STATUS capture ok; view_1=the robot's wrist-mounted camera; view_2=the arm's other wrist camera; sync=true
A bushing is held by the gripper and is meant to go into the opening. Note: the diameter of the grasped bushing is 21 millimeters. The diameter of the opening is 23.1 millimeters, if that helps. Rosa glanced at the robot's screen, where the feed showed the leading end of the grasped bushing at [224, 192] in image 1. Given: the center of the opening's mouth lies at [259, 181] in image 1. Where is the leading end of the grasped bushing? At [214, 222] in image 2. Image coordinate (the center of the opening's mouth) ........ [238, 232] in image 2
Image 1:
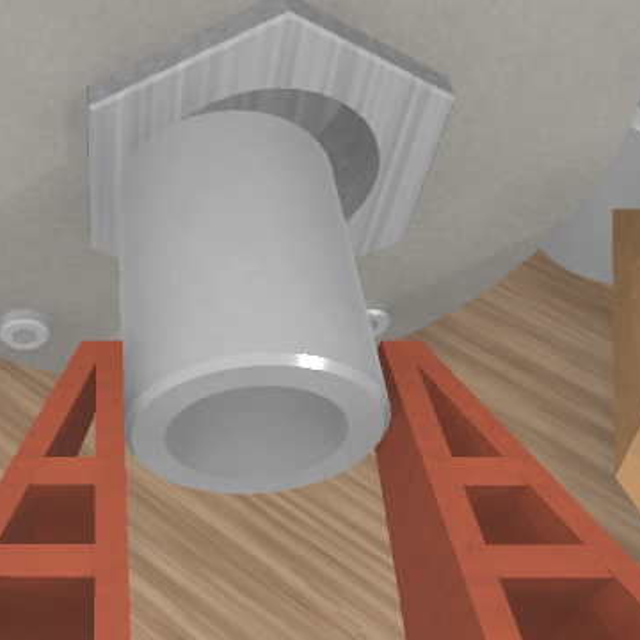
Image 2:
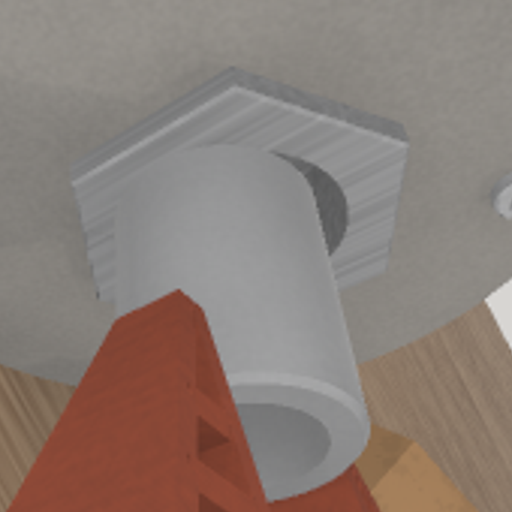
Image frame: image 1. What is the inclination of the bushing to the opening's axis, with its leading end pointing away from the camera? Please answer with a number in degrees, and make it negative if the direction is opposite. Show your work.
If it were straight, the bushing would be seen about 46° from end-on
It's seen about 45° from end-on
Its back end leans 46 - 45 = 1° toward the camera, so its leading end points away from the camera
=> +1

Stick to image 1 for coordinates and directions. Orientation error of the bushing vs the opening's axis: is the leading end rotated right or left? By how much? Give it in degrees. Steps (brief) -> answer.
Leading end at [224, 192]
20 mm back along its center line: [246, 360]
If it were straight, that would be at [253, 361]
The difference has a component of 7.3 px left
At about 12.0 px/mm, that's 7.3 / 12.0 = 0.6 mm
Its back end leans asin(0.6 / 20) = 2° that way, so its leading end points right
=> right, 2 deg

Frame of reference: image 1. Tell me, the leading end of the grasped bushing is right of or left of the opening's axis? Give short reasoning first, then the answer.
Leading end at [224, 192], opening at [259, 181]
Gap along the axis ≈ 0.5 mm
Pushed straight in, it lands at [223, 189]
Its miss has a component of 37.1 px left
Scale that way ≈ 10.27 px/mm
Offset = 37.1 / 10.27 = 3.6 mm
=> left
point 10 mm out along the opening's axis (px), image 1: [276, 258]
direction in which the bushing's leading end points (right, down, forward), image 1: [0.01, -0.74, 0.67]
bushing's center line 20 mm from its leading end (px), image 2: [234, 379]
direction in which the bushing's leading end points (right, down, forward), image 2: [0.01, -0.74, 0.67]
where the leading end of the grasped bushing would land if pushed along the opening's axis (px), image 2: [213, 218]

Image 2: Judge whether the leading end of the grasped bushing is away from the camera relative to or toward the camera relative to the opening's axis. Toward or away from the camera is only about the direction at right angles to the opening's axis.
toward

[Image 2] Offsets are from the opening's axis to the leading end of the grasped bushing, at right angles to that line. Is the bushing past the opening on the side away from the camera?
No
